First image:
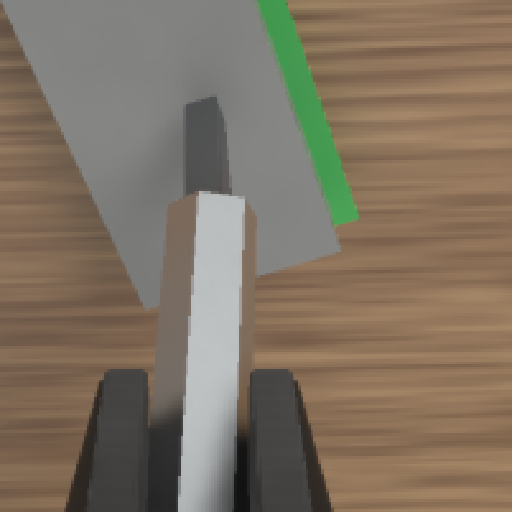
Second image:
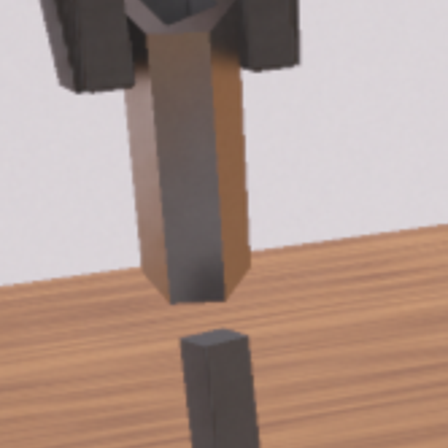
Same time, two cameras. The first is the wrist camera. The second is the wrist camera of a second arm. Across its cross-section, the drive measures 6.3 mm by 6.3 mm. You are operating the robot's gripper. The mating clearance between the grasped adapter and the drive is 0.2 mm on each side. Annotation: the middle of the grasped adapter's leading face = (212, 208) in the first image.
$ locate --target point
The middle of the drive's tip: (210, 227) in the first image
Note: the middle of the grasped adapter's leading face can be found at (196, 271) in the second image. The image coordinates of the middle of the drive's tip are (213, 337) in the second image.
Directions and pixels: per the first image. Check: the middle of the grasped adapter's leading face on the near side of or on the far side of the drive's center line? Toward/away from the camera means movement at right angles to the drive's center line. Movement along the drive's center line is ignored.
near side
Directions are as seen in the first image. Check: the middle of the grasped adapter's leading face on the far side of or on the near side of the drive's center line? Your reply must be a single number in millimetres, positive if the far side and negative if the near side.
-7.5
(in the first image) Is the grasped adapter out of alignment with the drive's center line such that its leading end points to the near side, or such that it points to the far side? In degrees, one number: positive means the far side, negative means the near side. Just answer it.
-33
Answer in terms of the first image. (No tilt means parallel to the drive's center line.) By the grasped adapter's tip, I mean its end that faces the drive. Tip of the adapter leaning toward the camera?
Yes
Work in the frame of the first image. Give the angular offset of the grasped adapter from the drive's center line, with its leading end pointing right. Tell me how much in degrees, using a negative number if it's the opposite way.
6
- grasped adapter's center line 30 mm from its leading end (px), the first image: (201, 422)
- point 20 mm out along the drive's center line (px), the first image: (214, 308)
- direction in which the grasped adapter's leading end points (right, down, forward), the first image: [0.06, -0.84, 0.54]
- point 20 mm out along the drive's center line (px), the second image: (195, 172)
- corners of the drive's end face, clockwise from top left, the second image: (177, 338), (222, 327), (250, 335), (204, 346)
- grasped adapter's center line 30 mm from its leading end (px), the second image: (182, 82)
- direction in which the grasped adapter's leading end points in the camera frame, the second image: [-0.04, 0.64, 0.77]
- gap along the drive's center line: 6.7 mm
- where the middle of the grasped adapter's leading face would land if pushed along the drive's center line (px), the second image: (202, 324)
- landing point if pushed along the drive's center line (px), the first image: (211, 185)
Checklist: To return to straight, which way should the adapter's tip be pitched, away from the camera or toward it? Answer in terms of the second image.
The tip should be pitched 33° toward the camera.
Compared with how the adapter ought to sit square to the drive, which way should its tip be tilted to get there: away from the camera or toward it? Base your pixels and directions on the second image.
Toward it
